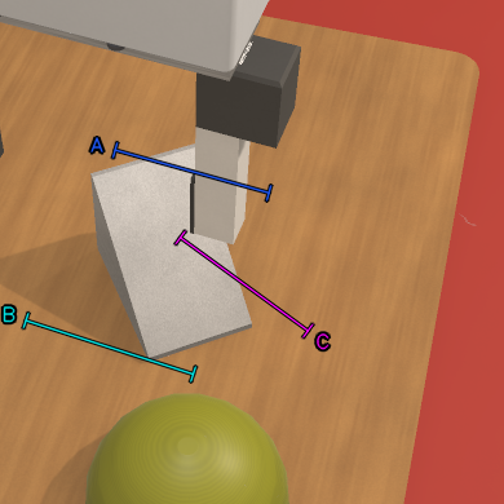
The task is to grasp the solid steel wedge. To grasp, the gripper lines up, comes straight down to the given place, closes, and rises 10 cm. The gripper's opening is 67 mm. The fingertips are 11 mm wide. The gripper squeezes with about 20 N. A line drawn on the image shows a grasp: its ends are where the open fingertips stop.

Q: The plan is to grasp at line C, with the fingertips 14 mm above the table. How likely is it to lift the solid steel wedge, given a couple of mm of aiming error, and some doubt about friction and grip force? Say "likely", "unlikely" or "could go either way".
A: unlikely
